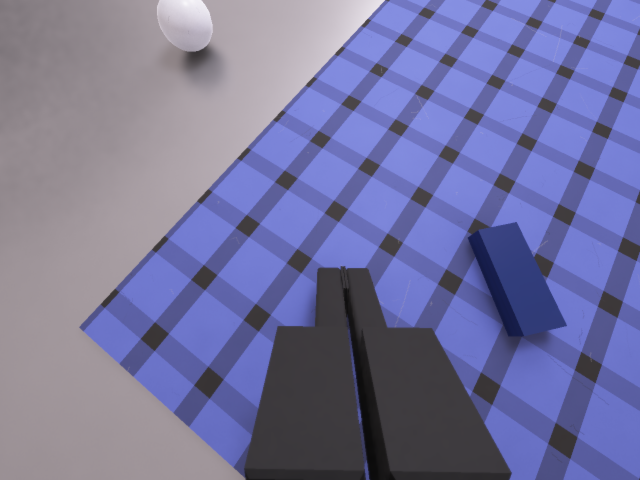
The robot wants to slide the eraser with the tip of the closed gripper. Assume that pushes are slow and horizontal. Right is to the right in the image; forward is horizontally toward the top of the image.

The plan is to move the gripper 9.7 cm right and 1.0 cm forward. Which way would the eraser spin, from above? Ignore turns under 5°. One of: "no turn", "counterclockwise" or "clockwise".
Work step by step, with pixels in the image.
The push goes from [342, 279] to [536, 259].
In the image, it goes mostly right.
The center of mass is at [512, 277].
The push's line passes above the center of mass.
Pushing right, above the center of mass, turns it clockwise.
Answer: clockwise
